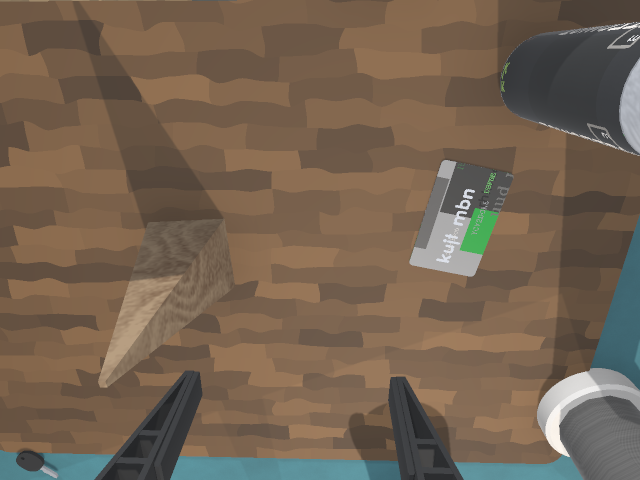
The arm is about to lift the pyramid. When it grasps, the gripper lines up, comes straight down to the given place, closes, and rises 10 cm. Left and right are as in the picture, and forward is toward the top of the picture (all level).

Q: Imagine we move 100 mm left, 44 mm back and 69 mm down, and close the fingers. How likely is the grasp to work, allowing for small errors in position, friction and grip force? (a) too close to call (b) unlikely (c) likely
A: c

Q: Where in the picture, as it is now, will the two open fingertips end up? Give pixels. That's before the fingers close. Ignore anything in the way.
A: (62, 351) and (179, 354)

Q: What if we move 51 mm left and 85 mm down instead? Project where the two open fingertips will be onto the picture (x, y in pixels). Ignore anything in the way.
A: (152, 265) and (271, 268)

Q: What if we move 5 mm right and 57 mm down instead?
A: (246, 294) and (383, 297)

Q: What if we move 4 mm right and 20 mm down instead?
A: (226, 345) and (392, 349)

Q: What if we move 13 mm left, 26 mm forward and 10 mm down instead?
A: (162, 300) and (351, 305)

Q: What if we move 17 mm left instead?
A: (150, 381) and (336, 387)

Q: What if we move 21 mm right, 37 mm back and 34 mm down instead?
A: (278, 393) and (420, 397)

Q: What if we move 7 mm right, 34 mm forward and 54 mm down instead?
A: (246, 228) and (395, 232)
